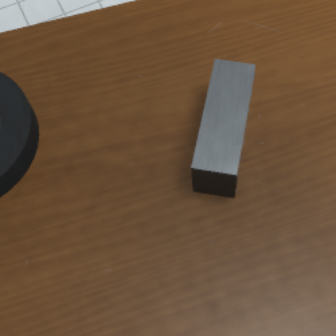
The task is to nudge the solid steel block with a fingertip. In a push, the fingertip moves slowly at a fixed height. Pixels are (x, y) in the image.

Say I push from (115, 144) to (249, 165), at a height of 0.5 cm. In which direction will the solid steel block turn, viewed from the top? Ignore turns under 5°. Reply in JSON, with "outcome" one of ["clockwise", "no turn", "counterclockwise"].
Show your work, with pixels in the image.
In the image, it goes mostly right.
The center of mass is at (224, 127). Projected to the push's height, it's at (224, 136).
The push's line passes below the center of mass.
Pushing right, below the center of mass, turns it counterclockwise.
Answer: {"outcome": "counterclockwise"}
